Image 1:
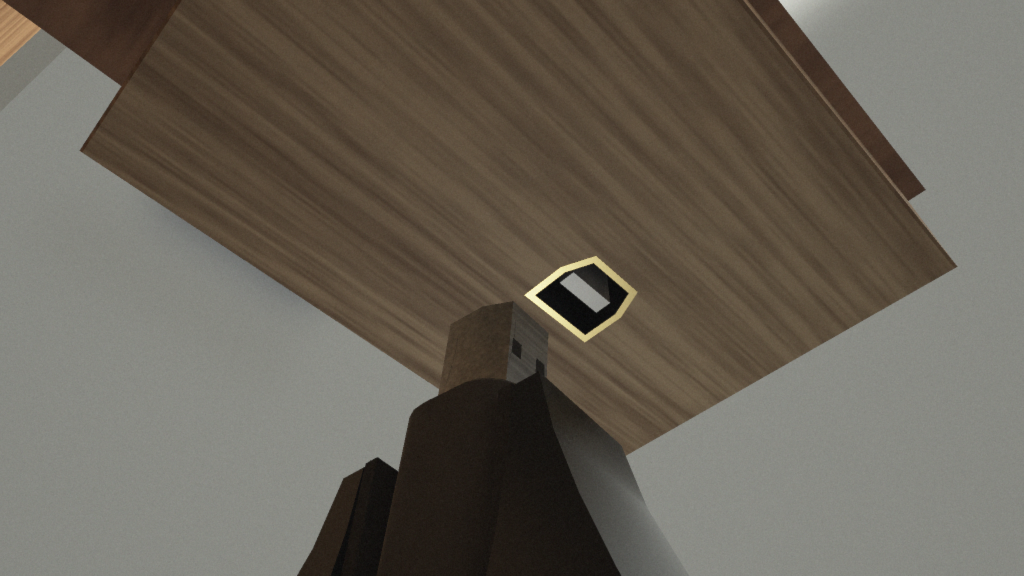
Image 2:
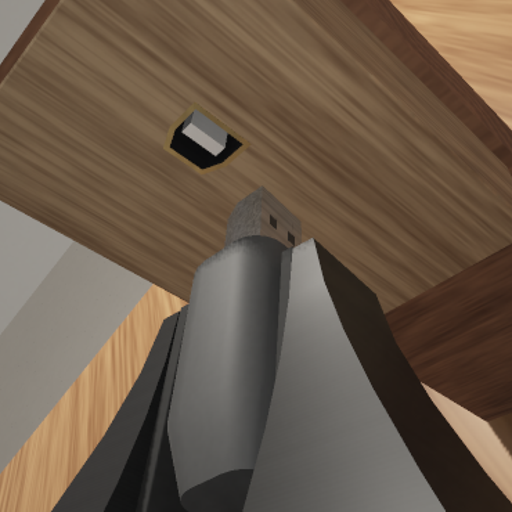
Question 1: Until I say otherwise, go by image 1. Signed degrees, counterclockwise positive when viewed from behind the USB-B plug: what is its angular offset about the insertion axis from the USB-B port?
-6.6
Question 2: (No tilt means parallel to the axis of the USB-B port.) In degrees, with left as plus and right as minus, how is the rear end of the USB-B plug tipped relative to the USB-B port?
+1.9°
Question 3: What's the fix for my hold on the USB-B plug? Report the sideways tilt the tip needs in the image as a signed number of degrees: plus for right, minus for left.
-1.9°
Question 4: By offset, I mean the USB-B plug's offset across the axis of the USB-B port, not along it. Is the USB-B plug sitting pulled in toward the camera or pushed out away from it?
Pulled in toward the camera, 4.6 mm.
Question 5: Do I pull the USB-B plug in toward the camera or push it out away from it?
Push it out away from the camera, 4.6 mm.
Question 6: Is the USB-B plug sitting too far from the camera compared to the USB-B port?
No
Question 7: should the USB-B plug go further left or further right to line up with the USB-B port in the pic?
further right
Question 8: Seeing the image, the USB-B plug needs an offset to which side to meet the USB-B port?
The right
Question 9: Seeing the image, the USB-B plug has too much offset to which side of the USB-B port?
The left
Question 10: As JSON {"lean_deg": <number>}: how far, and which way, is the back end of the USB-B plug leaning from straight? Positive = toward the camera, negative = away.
{"lean_deg": -5.2}
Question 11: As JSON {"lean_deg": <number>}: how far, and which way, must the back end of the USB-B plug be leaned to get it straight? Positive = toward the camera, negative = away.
{"lean_deg": 5.2}
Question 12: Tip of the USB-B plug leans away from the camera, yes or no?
No
